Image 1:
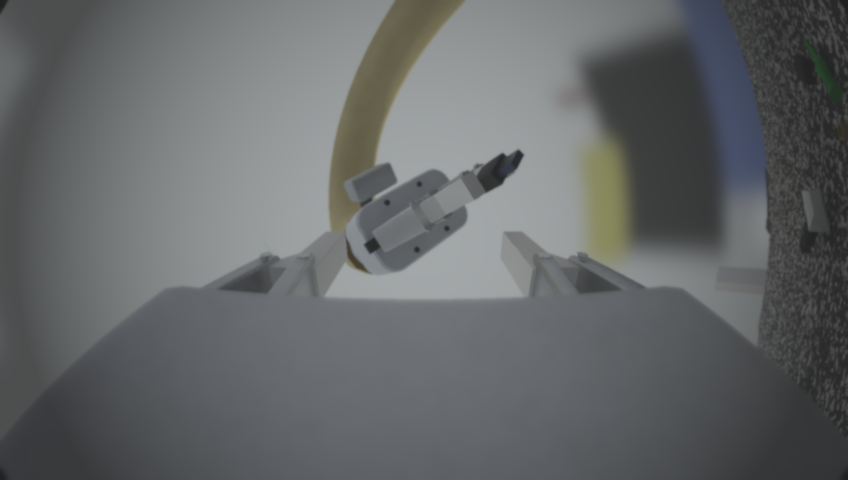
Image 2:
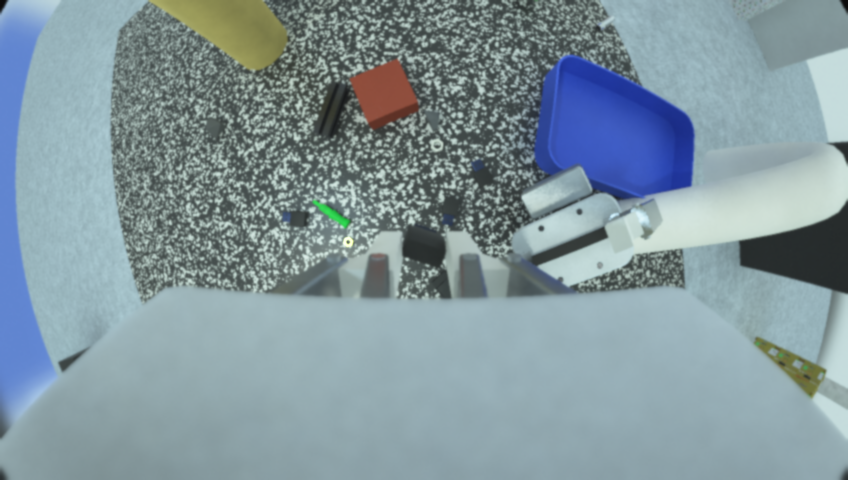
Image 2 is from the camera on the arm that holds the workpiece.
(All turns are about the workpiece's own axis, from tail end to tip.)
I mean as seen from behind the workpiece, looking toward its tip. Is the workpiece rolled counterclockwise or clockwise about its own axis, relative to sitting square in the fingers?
Clockwise
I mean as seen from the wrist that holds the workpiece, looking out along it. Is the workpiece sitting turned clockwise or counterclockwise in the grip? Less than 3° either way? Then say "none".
Clockwise
